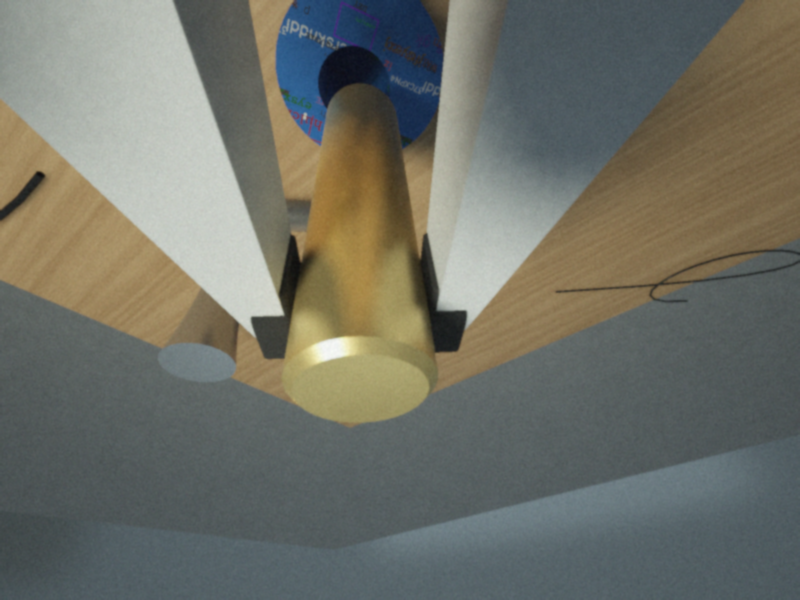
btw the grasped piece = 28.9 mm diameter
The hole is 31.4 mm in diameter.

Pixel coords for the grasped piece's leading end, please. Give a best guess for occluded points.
[362, 120]
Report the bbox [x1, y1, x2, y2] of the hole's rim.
[318, 45, 390, 124]
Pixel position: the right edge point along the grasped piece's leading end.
[392, 122]
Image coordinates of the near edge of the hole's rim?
[354, 45]
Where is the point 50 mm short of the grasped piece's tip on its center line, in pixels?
[362, 183]
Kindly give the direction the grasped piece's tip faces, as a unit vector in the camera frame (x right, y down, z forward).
[-0.07, -0.73, 0.68]
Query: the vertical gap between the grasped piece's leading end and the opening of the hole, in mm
20.6 mm
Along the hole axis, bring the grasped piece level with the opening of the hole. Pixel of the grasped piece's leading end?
[361, 102]
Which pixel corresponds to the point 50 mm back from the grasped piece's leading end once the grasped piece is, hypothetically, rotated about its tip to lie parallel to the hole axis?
[363, 183]
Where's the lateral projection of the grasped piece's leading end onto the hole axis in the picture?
[354, 105]
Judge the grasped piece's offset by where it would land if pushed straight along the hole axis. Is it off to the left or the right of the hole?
right
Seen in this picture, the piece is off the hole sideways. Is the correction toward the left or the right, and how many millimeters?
Toward the left, 3.2 mm
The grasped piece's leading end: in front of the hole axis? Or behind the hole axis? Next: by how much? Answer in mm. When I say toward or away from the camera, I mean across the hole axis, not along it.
Behind, 5.6 mm
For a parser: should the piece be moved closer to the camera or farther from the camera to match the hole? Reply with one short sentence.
It should be moved closer to the camera.
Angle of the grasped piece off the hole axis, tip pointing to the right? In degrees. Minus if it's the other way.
+0.4
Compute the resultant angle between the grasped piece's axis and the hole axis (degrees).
0.4°
